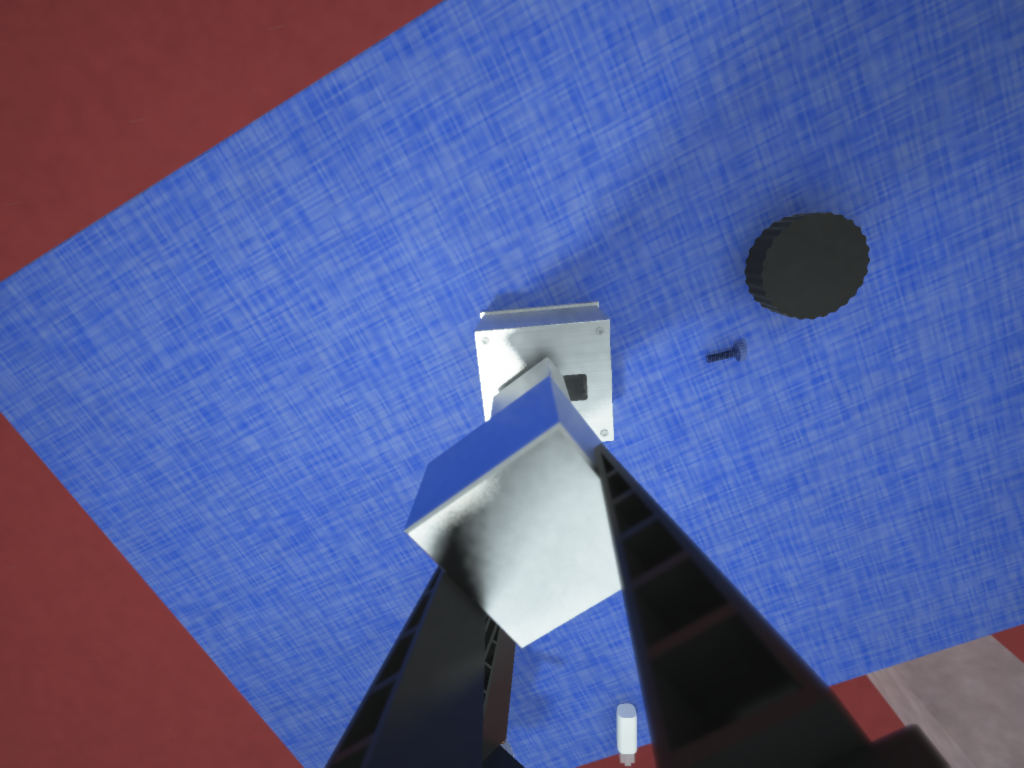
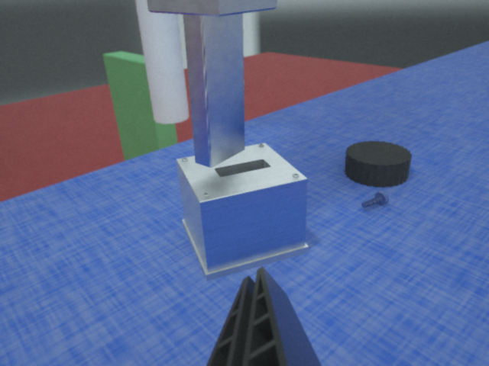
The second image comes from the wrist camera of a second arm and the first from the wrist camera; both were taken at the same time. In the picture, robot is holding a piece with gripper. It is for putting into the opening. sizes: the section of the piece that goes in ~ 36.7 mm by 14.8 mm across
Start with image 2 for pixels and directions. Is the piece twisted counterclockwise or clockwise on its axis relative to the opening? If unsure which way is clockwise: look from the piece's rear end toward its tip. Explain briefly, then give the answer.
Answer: Across its tip, its midline runs from [212, 153] to [229, 158]
Matched to the opening, that would run from [217, 151] to [224, 159]
So it's rolled about 33° counterclockwise
Answer: Counterclockwise
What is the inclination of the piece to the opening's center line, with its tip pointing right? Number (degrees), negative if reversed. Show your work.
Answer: Tip at [220, 155]
50 mm back along its center line: [217, 81]
If it were straight, that would be at [214, 81]
The difference has a component of 2.4 px right
At about 1.63 px/mm, that's 2.4 / 1.63 = 1.5 mm
Its rear end leans asin(1.5 / 50) = 2° that way, so its tip points left
Answer: -2
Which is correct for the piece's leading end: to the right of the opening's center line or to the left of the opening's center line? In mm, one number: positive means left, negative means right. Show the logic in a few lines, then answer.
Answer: Tip at [220, 155], opening at [242, 167]
Gap along the axis ≈ 9.6 mm
Pushed straight in, it lands at [221, 168]
Its miss has a component of 20.8 px left
Scale that way ≈ 1.46 px/mm
Offset = 20.8 / 1.46 = 14.2 mm
Answer: 14.2
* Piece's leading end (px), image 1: [527, 388]
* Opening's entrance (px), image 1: [553, 389]
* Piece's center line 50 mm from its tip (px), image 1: [530, 426]
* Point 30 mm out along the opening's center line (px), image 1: [556, 408]
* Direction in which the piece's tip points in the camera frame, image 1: [0.01, -0.32, 0.95]
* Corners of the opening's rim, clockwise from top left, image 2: [213, 168], [263, 158], [271, 166], [220, 177]
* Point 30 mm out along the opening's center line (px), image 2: [240, 126]
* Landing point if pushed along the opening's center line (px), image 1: [527, 382]
